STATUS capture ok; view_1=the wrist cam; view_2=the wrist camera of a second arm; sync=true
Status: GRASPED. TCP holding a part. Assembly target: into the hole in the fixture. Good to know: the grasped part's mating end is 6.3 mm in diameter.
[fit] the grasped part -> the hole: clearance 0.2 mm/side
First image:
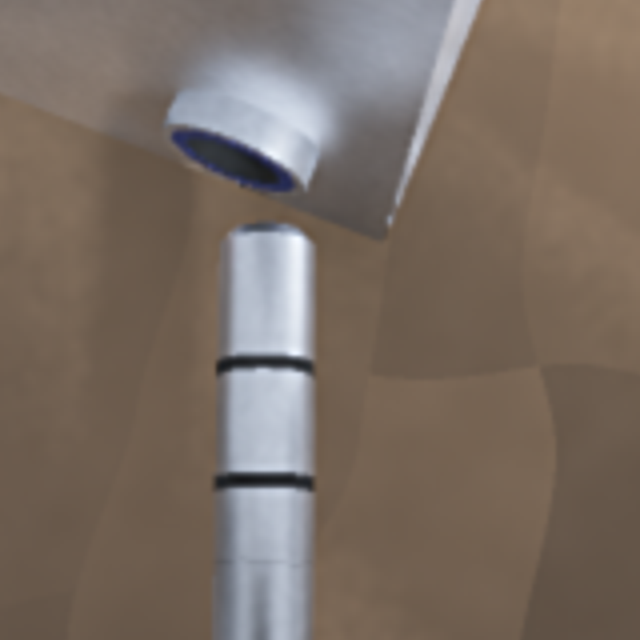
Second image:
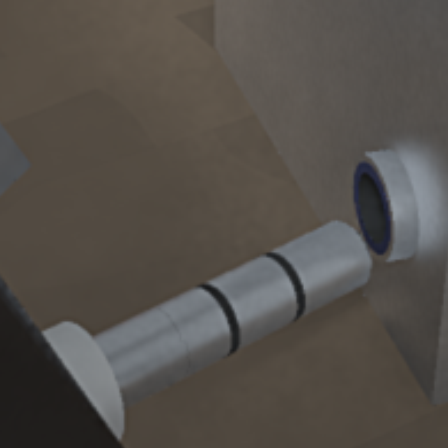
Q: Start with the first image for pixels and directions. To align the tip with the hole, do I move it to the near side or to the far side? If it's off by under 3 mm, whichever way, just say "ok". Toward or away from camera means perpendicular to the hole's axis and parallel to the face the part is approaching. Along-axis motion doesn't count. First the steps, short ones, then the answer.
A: The first image: tip at (266, 232), hole at (232, 161)
The second image: tip at (353, 250), hole at (371, 207)
Let g be the gap along the axis, d the offset away from the first image's camera, and s the offset to the right in the first image
s ≈ 4.0 mm
In the first image it looks 3.5 mm out along the axis: 0.97 g + 0.26 d - 0.01 s = 3.5
In the second image it looks 3.5 mm across the axis (down is positive): 0.69 d + 0.73 s = 3.5
Solving: g = 3.4 mm, d = 0.8 mm
Final answer: ok
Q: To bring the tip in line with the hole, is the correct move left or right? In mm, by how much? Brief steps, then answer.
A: Tip at (266, 232), hole at (232, 161)
Gap along the axis ≈ 3.4 mm
Pushed straight in, it lands at (285, 187)
Its miss has a component of 58.7 px right
Scale that way ≈ 14.86 px/mm
Offset = 58.7 / 14.86 = 4.0 mm
Final answer: Left, 4.0 mm
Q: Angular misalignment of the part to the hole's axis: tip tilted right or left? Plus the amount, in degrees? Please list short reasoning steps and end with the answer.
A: Tip at (266, 232)
20 mm back along its center line: (263, 532)
If it were straight, that would be at (149, 510)
The difference has a component of 112.1 px right
At about 15.56 px/mm, that's 112.1 / 15.56 = 7.2 mm
Its back end leans asin(7.2 / 20) = 21° that way, so its tip points left
Final answer: Left, 21°
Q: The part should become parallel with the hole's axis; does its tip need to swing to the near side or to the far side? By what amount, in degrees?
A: Near side, 5°
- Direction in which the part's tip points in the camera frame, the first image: [0.01, -0.97, 0.26]
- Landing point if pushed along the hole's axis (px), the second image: (386, 243)
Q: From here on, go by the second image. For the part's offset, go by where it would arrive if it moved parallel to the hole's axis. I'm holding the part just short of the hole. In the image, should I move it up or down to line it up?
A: up
